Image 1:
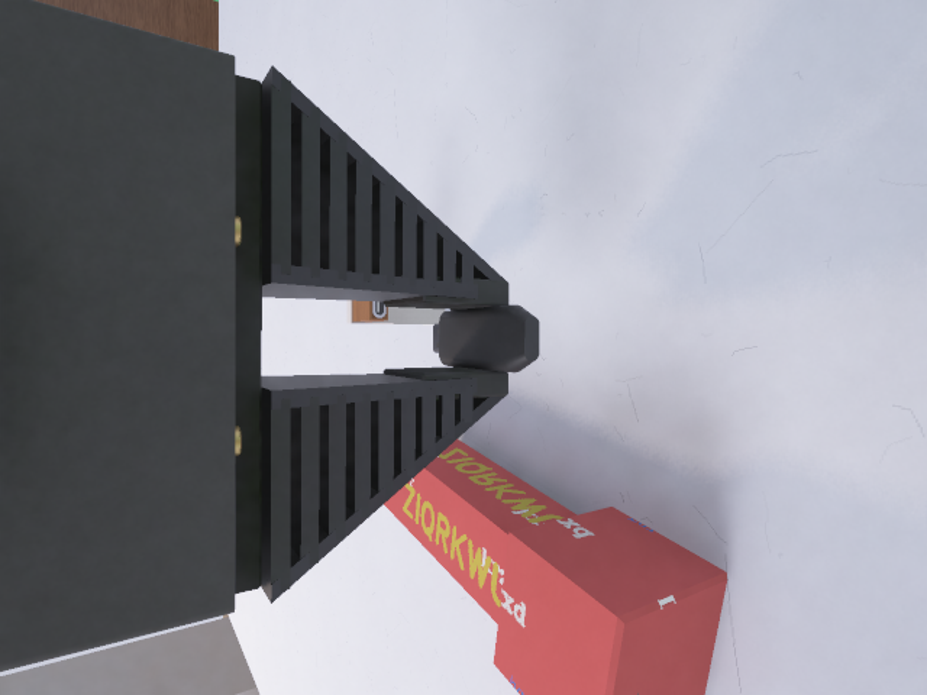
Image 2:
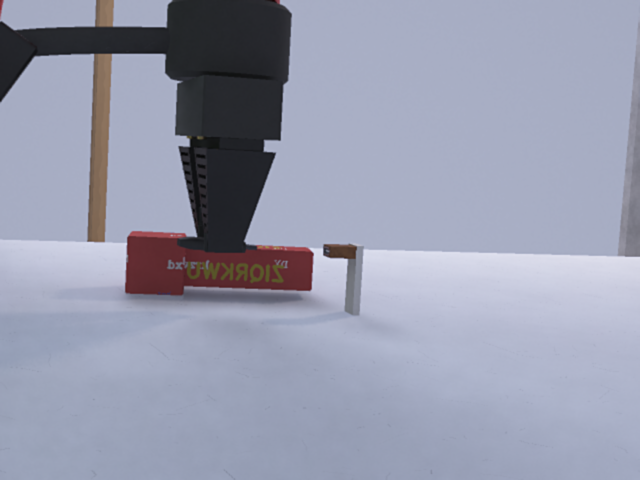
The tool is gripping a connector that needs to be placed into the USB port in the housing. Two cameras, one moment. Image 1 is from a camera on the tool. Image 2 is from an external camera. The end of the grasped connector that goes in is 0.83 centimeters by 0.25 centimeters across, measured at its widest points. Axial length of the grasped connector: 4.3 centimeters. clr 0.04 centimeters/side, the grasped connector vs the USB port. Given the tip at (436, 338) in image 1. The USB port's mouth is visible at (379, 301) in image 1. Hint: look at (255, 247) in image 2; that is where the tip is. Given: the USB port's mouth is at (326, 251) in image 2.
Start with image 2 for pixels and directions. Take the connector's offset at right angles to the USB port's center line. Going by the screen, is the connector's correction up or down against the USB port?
The correction is down on the screen.

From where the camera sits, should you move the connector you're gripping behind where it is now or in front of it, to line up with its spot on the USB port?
In front

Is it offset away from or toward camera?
Away

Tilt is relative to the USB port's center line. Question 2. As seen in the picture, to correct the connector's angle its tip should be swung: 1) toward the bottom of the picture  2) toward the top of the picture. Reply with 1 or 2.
2

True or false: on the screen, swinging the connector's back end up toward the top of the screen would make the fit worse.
True

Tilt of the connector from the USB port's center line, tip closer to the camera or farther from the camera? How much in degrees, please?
0°
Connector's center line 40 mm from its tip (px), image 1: (523, 338)
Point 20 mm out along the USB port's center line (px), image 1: (406, 298)
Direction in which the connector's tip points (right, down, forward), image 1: [-0.51, -0.02, 0.86]
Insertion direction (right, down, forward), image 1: [-0.54, -0.02, 0.84]
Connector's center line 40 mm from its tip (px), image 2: (184, 242)
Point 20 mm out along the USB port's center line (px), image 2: (291, 250)
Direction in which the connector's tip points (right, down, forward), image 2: [0.95, 0.07, 0.31]
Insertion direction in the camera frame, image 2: [0.95, 0.03, 0.31]
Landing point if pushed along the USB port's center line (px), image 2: (319, 249)
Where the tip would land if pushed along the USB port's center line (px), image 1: (380, 338)

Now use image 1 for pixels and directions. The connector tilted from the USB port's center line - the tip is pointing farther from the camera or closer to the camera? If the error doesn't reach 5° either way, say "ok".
ok
